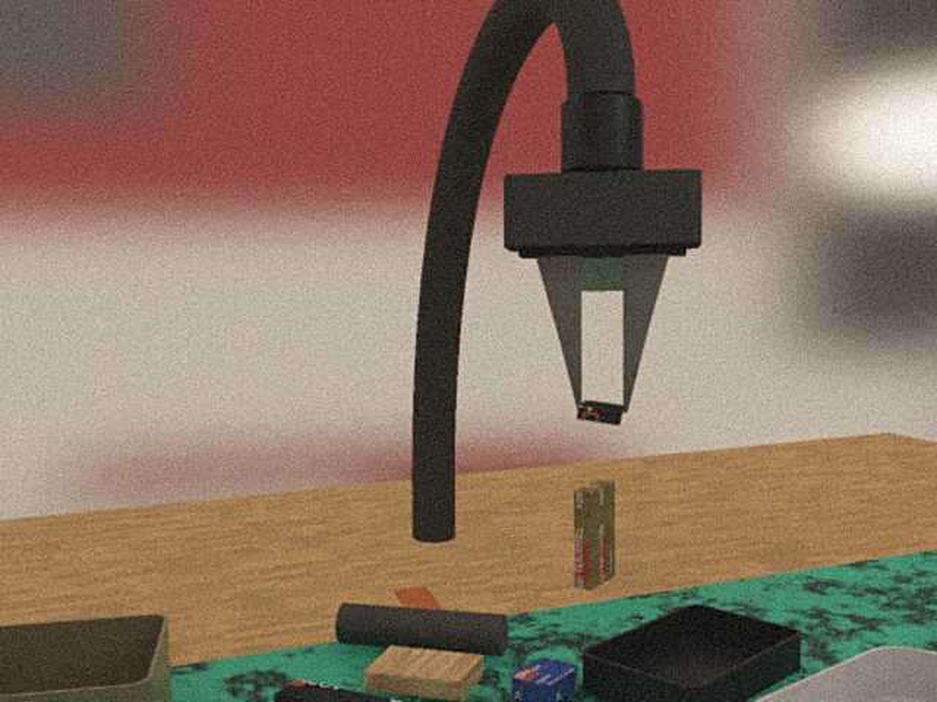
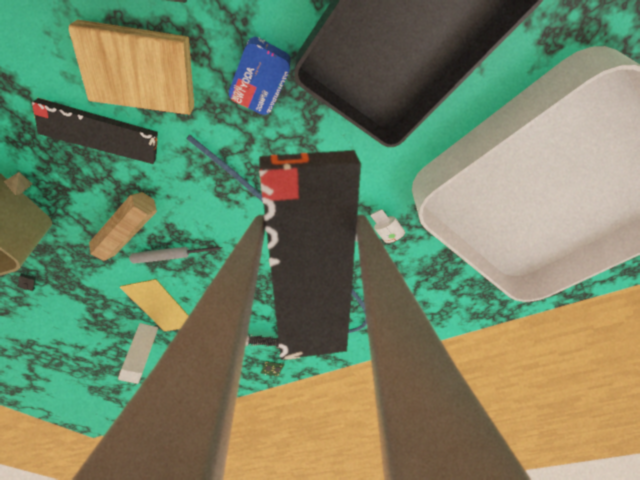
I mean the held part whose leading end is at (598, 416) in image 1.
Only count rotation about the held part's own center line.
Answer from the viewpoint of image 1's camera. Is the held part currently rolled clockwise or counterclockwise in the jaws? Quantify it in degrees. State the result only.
8.3° clockwise
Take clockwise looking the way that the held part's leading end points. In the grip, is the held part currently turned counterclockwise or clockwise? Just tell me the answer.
counterclockwise
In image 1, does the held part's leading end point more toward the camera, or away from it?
toward
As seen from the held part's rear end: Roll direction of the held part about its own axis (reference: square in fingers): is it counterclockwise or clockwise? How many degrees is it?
8.3° counterclockwise
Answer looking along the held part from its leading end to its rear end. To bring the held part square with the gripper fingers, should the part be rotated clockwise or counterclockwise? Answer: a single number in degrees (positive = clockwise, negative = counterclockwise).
-8.3
